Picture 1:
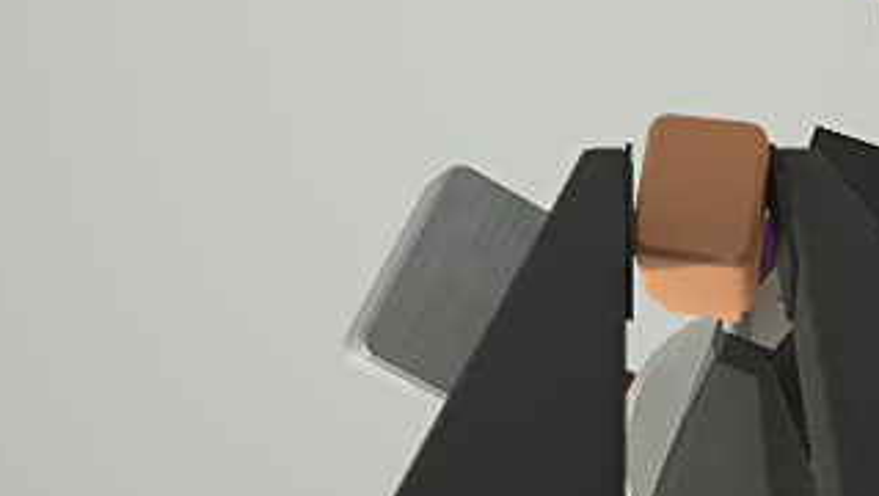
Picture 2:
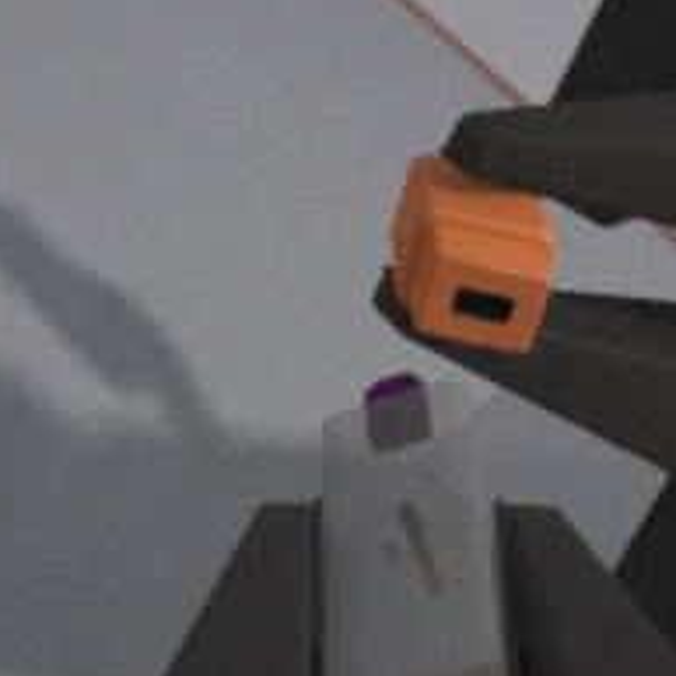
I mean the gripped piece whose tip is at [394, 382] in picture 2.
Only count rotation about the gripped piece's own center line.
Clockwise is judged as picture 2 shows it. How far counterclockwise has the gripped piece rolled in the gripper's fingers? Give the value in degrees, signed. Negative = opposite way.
20
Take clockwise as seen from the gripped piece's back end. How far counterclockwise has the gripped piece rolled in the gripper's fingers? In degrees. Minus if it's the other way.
20
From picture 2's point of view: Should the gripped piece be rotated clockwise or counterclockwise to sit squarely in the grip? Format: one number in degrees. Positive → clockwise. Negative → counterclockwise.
20
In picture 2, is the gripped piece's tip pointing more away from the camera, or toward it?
away
